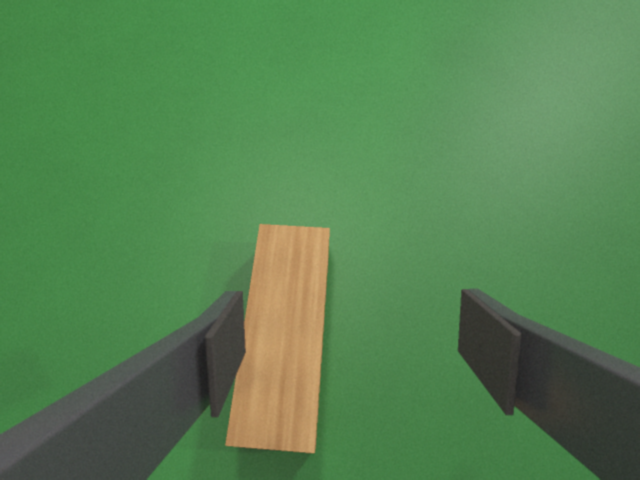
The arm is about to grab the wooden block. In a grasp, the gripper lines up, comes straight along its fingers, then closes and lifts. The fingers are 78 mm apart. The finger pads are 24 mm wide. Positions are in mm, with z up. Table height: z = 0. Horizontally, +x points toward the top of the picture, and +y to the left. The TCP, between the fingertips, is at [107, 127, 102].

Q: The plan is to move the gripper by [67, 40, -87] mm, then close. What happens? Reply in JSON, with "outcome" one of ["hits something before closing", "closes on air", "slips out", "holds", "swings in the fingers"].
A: {"outcome": "holds"}
